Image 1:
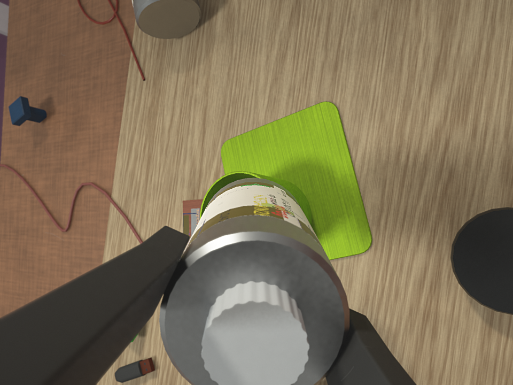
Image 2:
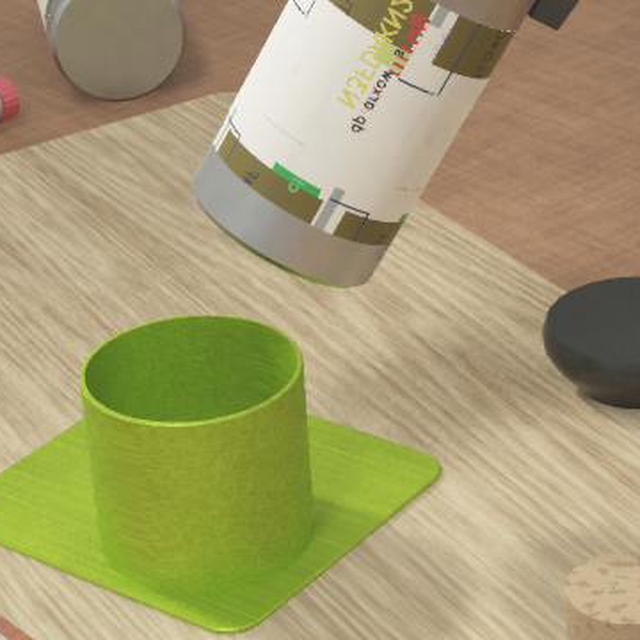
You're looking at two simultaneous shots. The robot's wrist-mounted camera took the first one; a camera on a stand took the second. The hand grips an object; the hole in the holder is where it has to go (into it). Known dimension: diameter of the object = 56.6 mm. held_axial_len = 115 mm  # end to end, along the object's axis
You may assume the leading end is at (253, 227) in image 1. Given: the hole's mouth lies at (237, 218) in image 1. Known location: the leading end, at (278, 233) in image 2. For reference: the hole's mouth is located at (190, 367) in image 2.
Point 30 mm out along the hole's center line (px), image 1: (211, 217)
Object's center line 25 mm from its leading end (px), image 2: (321, 157)
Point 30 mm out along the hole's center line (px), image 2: (181, 271)
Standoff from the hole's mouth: 32.7 mm
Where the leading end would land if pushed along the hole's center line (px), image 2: (286, 336)
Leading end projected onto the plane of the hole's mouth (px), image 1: (278, 226)

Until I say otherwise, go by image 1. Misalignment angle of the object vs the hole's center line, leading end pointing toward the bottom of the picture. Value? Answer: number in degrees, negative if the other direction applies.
-15

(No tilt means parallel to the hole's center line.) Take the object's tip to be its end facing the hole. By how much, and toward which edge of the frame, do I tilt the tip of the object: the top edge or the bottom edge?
15° toward the bottom edge

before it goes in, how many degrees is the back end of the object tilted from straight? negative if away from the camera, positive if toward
+29°

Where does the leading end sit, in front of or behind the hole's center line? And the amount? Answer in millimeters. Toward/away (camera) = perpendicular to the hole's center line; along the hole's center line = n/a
In front, 29.9 mm

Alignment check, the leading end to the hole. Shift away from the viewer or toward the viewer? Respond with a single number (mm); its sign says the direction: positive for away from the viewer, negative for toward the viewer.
29.9

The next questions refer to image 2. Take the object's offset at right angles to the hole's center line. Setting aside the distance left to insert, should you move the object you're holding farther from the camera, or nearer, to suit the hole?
Nearer

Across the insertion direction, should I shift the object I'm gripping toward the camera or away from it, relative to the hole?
I should shift it toward the camera.
